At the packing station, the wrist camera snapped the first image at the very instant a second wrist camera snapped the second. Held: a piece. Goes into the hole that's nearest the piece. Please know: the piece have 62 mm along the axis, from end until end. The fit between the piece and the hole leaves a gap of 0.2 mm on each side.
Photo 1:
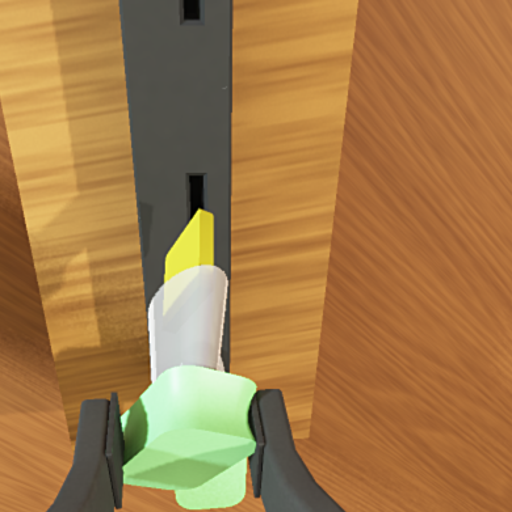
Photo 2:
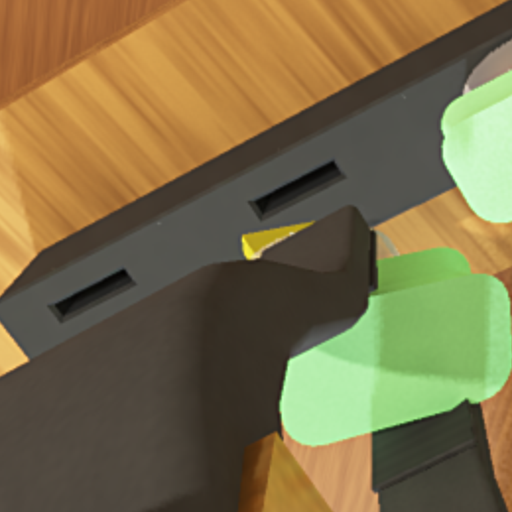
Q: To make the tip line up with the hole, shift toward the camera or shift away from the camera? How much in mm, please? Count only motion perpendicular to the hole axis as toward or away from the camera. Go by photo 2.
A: Toward, 2.4 mm
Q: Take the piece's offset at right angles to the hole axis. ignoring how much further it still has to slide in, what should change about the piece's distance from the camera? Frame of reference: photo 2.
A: make it closer
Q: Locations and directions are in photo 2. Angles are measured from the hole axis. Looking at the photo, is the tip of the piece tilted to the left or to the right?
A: To the left.
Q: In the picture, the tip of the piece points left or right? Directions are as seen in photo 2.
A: left
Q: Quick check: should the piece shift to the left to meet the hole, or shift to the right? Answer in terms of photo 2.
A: It should shift to the left.
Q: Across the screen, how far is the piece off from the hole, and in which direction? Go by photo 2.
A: 2.0 mm to the right
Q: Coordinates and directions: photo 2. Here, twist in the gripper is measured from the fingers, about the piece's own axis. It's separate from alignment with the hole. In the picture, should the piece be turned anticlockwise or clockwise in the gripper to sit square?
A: anticlockwise
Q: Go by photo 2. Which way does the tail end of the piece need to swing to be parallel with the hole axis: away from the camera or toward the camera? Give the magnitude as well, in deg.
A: Away, 17°
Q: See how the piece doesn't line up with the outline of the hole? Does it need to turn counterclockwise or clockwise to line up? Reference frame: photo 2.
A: counterclockwise
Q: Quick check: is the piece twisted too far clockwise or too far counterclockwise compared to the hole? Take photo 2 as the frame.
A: clockwise
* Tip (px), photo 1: [188, 235]
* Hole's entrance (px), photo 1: [197, 214]
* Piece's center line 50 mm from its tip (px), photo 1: [183, 410]
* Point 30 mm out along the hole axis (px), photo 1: [203, 260]
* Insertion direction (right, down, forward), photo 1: [-0.12, -0.57, 0.81]
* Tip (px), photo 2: [291, 233]
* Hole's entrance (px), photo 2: [296, 189]
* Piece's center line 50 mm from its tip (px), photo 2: [372, 325]
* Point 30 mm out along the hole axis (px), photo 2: [273, 253]
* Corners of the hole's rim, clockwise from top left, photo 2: [252, 202], [332, 161], [341, 175], [262, 216]
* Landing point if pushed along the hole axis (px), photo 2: [302, 201]
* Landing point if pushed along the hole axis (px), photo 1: [186, 212]
